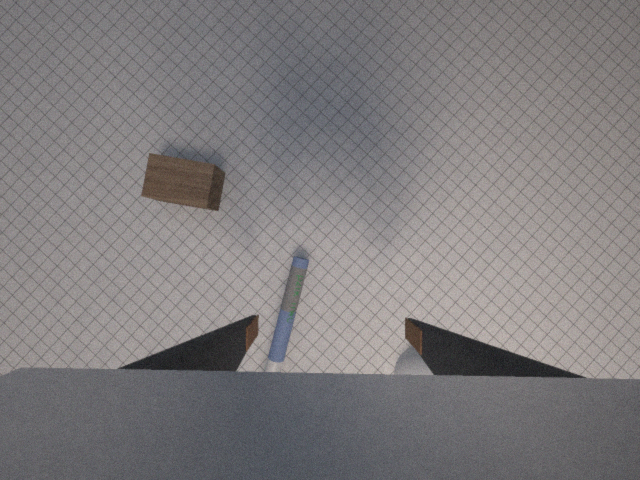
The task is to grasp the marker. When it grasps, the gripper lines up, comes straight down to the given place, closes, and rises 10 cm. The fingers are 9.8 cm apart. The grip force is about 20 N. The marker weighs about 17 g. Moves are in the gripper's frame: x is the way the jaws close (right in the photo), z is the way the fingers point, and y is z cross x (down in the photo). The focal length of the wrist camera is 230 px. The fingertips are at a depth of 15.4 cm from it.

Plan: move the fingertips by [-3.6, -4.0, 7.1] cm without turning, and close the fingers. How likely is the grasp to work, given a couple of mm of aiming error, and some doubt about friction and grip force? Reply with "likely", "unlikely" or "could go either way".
could go either way

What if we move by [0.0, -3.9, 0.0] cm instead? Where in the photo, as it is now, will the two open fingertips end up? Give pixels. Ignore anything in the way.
[260, 266] and [405, 269]

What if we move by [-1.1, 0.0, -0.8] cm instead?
[238, 328] and [392, 331]
